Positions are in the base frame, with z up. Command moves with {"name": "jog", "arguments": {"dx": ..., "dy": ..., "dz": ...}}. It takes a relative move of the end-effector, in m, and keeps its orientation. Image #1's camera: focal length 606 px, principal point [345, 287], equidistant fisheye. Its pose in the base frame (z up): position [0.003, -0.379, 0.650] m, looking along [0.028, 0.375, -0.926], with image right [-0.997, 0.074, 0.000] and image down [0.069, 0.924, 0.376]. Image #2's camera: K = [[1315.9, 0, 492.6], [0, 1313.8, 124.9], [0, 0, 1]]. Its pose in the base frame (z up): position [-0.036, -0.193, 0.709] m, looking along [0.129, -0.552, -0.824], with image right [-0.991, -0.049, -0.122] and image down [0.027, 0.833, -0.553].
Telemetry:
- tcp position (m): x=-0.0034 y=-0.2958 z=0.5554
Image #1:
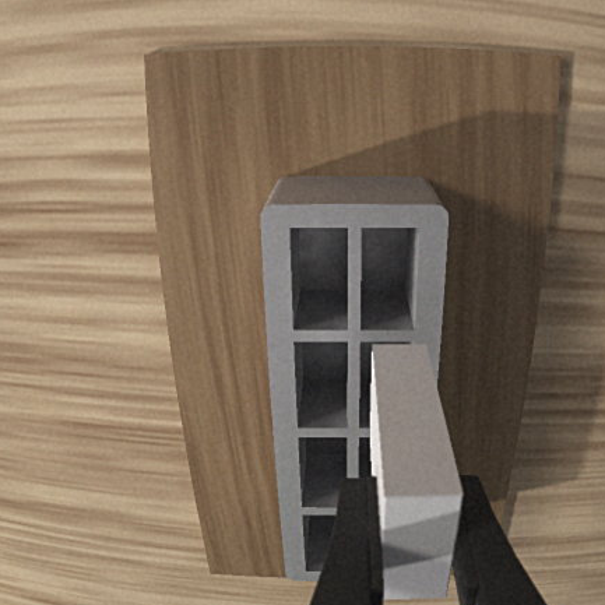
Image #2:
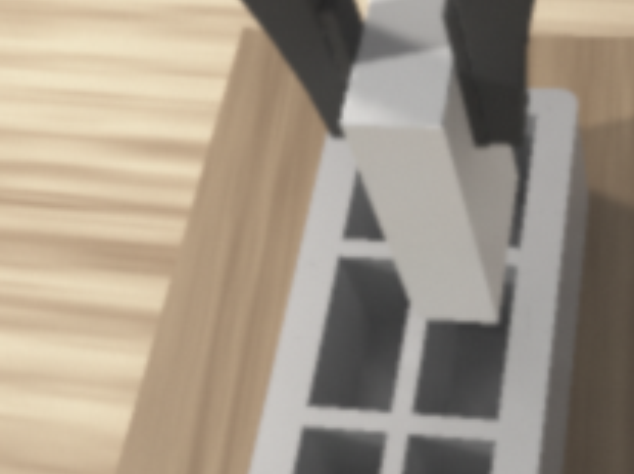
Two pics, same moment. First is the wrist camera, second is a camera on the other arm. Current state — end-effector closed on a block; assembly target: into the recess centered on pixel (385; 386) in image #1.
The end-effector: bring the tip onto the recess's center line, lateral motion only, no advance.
{"name": "jog", "arguments": {"dx": 0.0023, "dy": 0.0087, "dz": 0.0000}}

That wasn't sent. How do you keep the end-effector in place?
{"name": "jog", "arguments": {"dx": 0.0000, "dy": 0.0000, "dz": 0.0000}}
